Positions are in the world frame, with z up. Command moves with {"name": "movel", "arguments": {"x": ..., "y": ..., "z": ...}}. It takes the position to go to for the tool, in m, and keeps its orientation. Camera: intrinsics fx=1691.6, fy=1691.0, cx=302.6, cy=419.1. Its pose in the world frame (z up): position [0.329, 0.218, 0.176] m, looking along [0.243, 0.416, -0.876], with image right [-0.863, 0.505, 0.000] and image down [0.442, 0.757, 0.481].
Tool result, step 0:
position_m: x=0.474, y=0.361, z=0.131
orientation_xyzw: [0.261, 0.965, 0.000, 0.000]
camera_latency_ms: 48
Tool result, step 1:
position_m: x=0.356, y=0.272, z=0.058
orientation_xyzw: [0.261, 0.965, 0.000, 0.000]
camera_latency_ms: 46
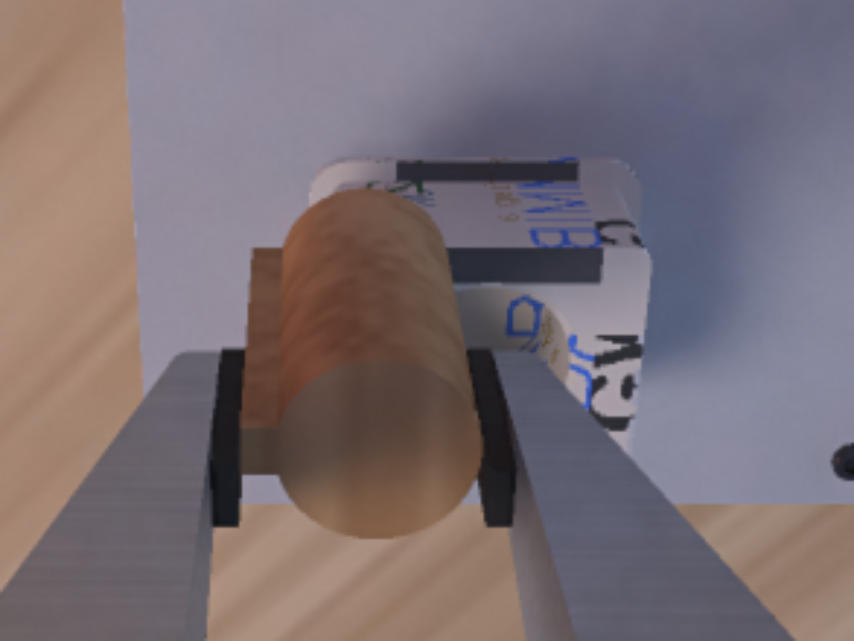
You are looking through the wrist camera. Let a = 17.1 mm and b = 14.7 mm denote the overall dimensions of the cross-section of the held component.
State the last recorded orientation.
[0.261, 0.965, 0.000, 0.000]

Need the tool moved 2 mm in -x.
{"name": "movel", "arguments": {"x": 0.354, "y": 0.272, "z": 0.058}}
